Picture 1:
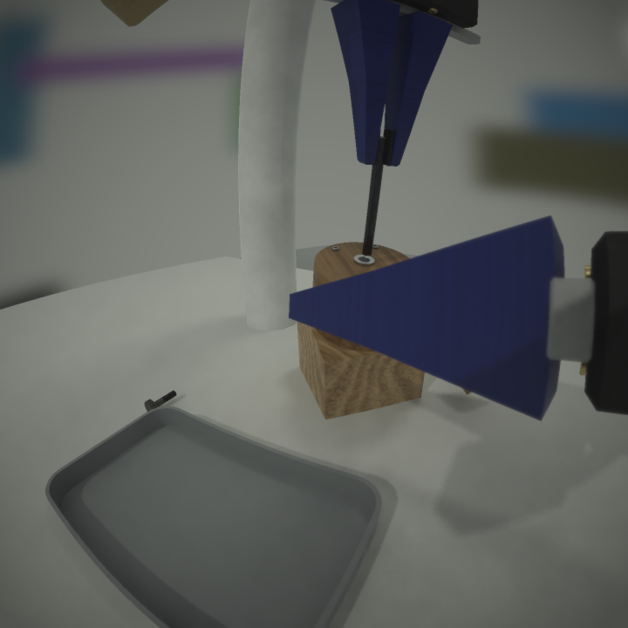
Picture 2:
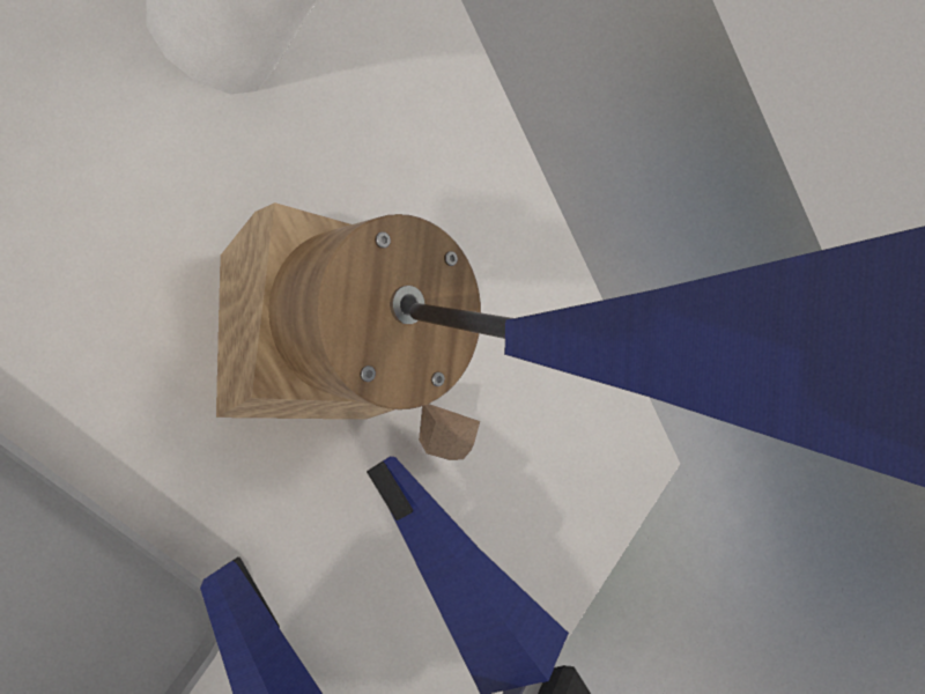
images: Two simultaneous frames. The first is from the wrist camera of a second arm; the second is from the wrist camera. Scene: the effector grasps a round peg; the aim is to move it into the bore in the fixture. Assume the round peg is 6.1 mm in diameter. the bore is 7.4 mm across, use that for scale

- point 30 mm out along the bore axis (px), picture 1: (370, 215)
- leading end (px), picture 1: (366, 253)
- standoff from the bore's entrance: 5 mm
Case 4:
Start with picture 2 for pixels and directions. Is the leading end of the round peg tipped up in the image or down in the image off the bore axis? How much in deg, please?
up, 6 deg
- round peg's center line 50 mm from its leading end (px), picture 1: (376, 178)
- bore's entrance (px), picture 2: (409, 304)
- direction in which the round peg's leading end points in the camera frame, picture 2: [-0.58, -0.15, 0.80]
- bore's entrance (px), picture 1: (364, 259)
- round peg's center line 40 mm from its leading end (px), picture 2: (487, 324)
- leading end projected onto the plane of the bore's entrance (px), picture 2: (408, 311)
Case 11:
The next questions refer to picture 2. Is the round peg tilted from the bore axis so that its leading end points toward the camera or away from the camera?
away
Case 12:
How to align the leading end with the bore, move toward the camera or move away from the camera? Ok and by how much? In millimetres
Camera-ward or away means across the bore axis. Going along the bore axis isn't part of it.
0 mm
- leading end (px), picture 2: (417, 311)
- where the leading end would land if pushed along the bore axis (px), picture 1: (365, 260)
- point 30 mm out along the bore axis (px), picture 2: (463, 303)
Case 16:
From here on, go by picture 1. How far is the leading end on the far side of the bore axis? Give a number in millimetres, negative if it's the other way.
-2
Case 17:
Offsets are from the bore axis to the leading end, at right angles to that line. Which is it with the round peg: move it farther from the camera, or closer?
Move it farther from the camera, 2 mm.
